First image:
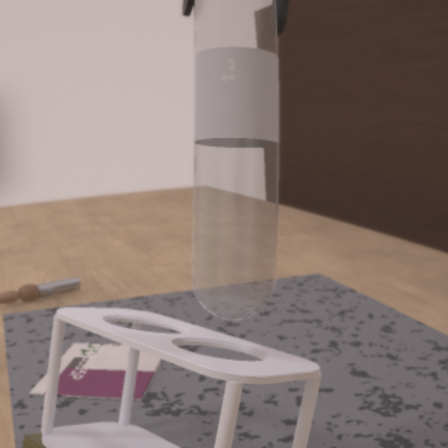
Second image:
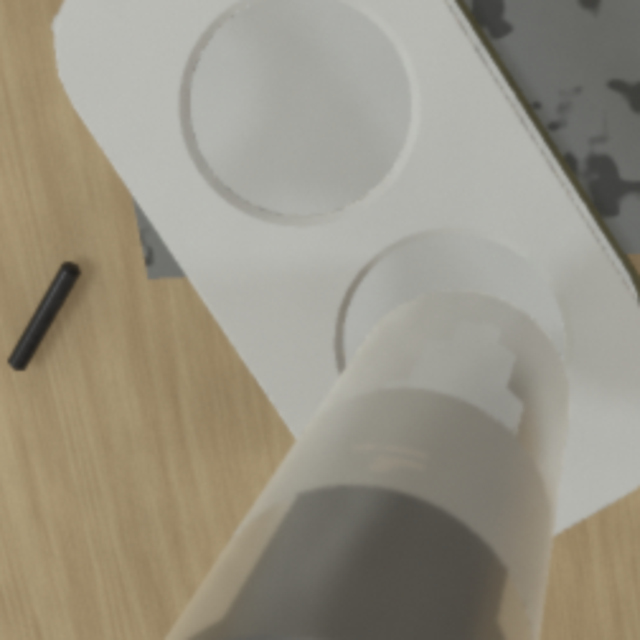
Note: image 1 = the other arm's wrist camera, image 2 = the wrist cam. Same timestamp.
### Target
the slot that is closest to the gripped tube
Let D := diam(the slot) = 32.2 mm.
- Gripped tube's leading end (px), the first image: x=232, y=318
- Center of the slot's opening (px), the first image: x=220, y=348
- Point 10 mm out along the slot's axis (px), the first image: x=225, y=320
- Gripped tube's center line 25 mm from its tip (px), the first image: x=234, y=245
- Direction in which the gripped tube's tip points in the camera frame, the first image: [-0.01, 0.99, 0.14]
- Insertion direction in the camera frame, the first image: [-0.13, 0.98, 0.14]
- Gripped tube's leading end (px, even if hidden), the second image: x=468, y=371
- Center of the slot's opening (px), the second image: x=453, y=344
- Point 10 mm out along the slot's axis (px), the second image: x=453, y=362
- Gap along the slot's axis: 11 mm
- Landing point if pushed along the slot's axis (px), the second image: x=467, y=351
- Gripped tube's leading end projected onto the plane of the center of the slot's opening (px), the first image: x=227, y=349
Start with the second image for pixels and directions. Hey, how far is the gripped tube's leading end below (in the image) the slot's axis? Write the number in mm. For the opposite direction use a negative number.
1
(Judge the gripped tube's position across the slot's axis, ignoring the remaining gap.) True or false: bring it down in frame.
False
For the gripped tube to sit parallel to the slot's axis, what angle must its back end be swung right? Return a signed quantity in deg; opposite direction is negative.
7
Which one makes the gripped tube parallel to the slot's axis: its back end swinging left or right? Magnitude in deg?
7° right
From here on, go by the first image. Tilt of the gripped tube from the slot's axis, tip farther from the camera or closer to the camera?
Farther
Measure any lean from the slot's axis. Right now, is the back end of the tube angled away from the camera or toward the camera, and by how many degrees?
Toward the camera, 2 degrees
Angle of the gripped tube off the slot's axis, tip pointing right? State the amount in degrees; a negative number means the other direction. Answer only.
6
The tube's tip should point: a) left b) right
a
